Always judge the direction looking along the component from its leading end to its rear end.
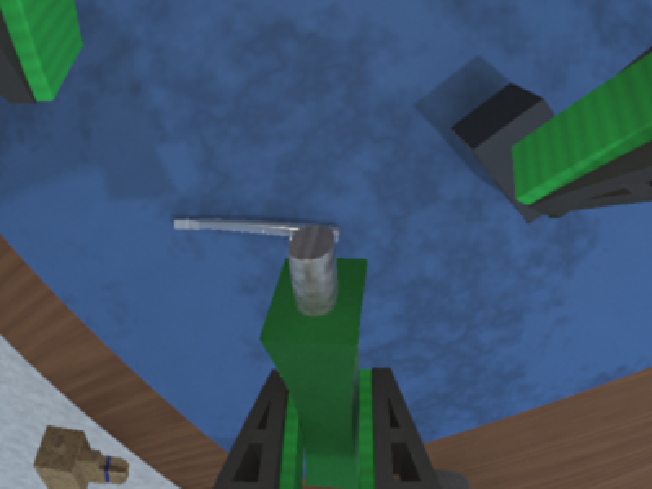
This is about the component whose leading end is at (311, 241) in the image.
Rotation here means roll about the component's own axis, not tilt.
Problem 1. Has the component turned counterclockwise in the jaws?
No
